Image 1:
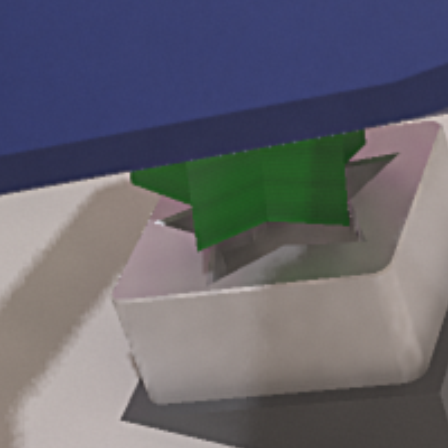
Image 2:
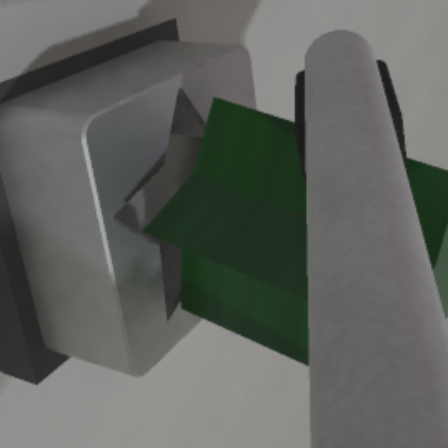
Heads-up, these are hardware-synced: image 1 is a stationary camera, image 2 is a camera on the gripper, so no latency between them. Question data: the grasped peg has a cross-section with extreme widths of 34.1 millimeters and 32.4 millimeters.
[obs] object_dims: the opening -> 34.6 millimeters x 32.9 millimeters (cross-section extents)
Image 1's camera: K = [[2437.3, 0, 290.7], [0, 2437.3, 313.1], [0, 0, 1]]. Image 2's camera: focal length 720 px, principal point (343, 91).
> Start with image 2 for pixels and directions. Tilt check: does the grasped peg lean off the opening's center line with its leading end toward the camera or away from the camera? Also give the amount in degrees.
Toward, 6 degrees

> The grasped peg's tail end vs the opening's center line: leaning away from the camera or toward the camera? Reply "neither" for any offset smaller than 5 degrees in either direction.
Away

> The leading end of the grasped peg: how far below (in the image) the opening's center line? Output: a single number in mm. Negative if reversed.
-1

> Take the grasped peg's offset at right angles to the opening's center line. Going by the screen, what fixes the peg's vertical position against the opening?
Bring it lower

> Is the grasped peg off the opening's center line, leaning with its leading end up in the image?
Yes

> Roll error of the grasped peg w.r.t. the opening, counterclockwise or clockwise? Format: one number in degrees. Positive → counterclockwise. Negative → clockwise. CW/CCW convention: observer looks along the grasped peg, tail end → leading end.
6

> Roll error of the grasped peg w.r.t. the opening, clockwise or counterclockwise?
Counterclockwise

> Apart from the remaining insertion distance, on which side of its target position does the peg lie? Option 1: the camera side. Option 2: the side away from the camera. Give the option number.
1
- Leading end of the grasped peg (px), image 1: (255, 184)
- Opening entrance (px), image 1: (279, 207)
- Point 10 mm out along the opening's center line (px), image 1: (259, 148)
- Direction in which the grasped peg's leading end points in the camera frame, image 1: [0.08, 0.81, 0.58]
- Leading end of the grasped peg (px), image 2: (217, 196)
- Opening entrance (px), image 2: (197, 198)
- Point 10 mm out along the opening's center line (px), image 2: (249, 207)
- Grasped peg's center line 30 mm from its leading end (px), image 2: (395, 263)
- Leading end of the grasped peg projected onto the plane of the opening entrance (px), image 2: (191, 192)
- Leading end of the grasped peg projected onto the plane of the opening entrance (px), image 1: (265, 213)
